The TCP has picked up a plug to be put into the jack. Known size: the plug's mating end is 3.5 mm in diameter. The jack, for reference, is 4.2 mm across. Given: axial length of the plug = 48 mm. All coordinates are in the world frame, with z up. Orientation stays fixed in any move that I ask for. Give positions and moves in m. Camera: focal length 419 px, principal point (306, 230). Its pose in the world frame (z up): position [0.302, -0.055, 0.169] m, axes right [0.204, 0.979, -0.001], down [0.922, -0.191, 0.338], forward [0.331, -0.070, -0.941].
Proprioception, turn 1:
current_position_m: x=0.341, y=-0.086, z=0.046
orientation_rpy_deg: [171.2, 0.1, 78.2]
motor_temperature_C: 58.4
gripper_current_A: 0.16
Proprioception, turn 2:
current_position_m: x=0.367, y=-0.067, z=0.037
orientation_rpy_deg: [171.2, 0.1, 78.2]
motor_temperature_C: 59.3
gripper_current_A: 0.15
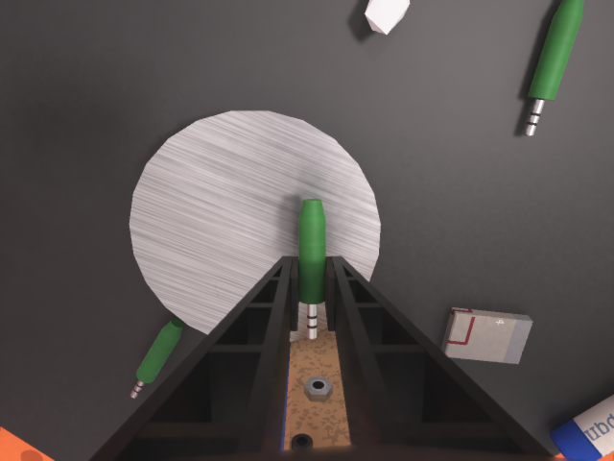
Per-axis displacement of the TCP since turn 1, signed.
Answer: x=0.026, y=0.019, z=-0.009

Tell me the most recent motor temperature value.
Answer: 59.3 C

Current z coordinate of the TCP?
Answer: 0.037
